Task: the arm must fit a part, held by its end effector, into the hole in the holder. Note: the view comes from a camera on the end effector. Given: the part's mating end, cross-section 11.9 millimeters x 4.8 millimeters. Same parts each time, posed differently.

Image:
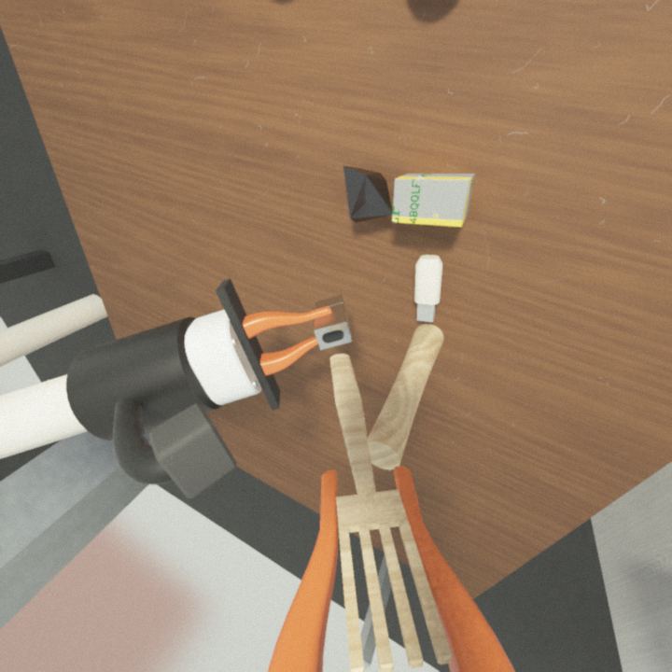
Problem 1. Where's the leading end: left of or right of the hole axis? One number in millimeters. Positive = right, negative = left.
3

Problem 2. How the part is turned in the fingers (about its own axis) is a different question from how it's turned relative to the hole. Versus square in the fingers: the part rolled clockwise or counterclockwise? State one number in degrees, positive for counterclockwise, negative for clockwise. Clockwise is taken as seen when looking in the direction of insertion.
0

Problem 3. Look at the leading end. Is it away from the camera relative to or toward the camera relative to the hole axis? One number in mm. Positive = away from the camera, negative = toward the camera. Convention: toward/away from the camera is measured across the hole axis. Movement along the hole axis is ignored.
5

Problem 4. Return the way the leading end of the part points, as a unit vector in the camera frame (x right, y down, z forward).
[-0.07, -0.33, 0.94]

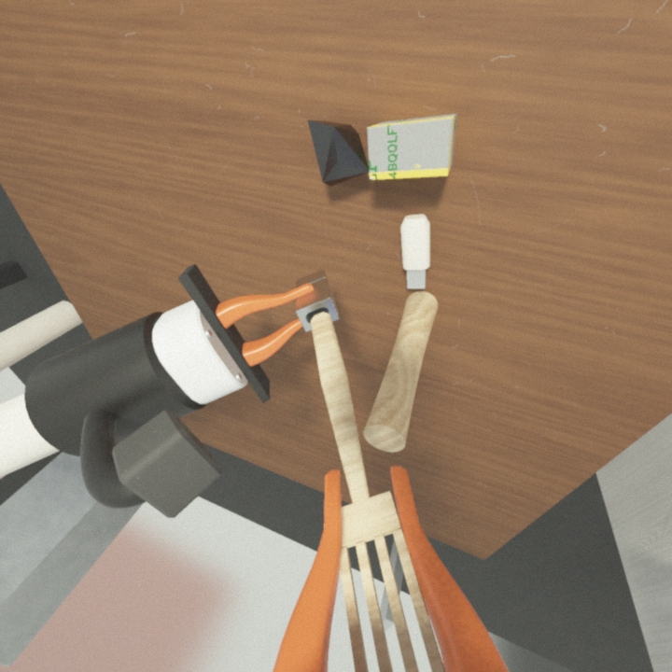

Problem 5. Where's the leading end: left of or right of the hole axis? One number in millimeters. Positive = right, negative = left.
1

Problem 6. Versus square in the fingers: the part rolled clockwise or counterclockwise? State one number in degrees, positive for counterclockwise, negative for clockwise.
15

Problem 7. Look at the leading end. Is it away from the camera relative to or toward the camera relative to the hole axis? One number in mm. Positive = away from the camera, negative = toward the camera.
-3

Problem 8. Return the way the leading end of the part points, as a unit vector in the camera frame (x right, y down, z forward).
[-0.16, -0.58, 0.80]

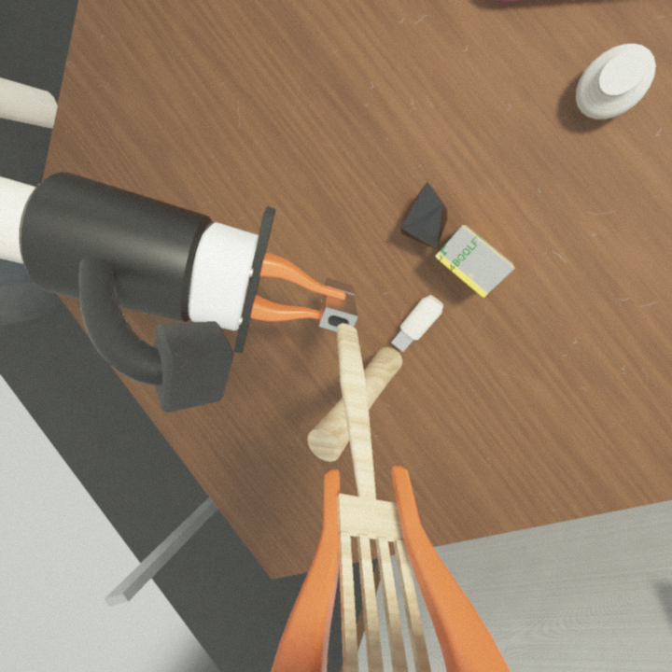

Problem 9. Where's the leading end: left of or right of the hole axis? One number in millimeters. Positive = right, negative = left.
5

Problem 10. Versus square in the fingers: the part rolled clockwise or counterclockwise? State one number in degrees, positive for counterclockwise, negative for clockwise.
-23

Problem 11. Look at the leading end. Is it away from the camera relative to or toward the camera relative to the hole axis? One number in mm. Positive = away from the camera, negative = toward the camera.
-8

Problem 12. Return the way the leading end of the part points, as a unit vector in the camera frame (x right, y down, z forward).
[-0.03, -0.52, 0.86]

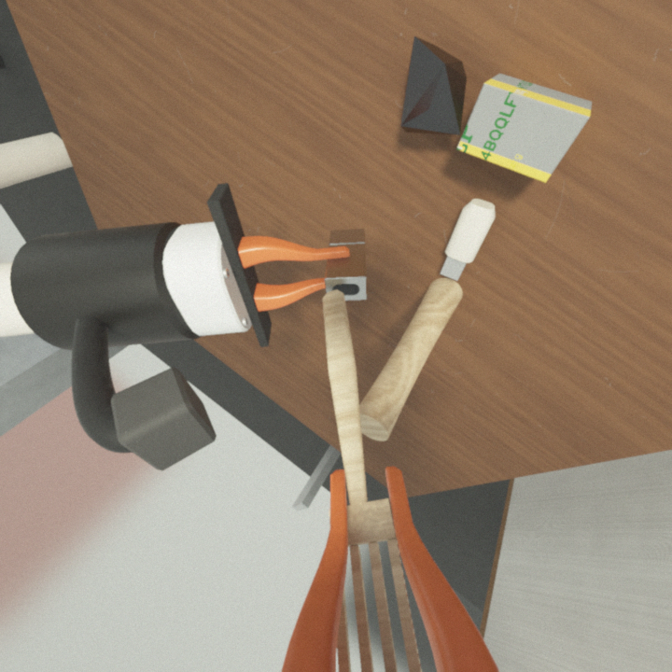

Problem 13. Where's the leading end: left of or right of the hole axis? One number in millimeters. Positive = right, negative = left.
-7

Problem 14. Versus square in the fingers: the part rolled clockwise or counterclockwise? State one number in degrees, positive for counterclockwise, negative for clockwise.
12

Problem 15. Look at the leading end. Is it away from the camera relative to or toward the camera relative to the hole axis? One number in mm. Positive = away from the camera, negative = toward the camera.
1

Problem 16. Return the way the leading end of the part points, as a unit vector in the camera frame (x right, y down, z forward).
[-0.08, -0.71, 0.70]

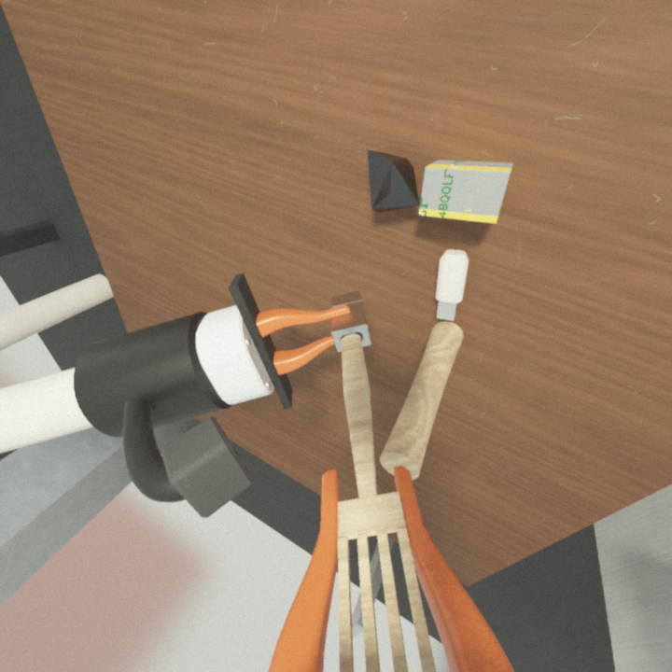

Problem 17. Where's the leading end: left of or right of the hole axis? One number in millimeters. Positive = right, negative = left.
0

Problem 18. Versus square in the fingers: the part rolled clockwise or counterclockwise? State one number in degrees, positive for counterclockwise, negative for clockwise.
10

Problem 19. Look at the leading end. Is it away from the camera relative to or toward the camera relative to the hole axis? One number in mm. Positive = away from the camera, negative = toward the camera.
-5

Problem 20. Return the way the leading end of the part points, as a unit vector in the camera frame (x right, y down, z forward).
[-0.01, -0.46, 0.89]
